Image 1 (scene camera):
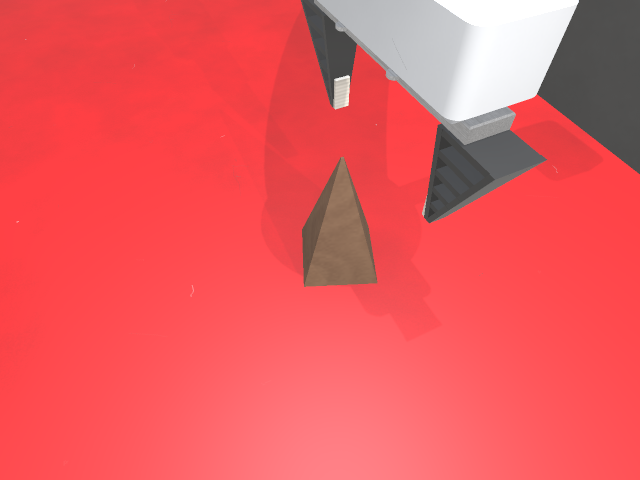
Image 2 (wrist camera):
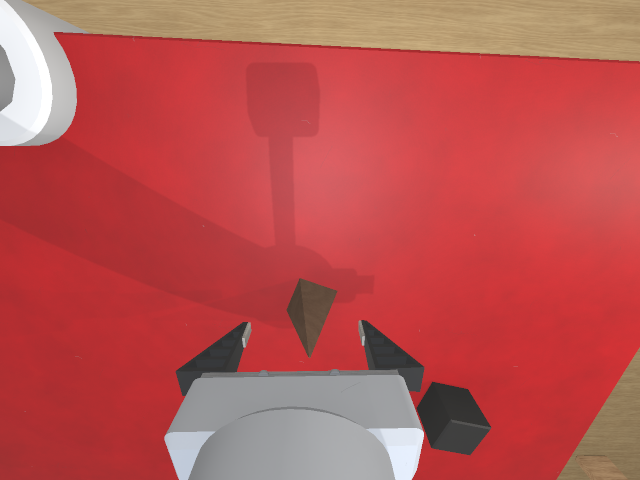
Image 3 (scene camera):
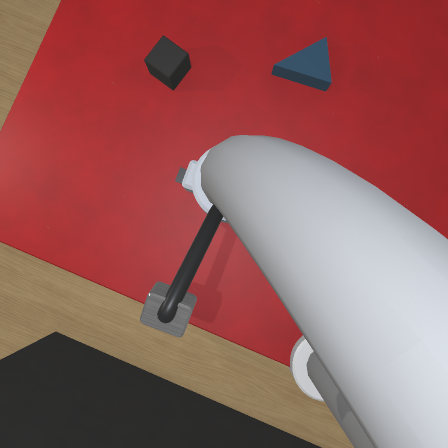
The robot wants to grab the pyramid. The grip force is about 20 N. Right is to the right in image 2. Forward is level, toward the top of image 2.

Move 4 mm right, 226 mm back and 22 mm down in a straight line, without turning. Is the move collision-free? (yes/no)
yes
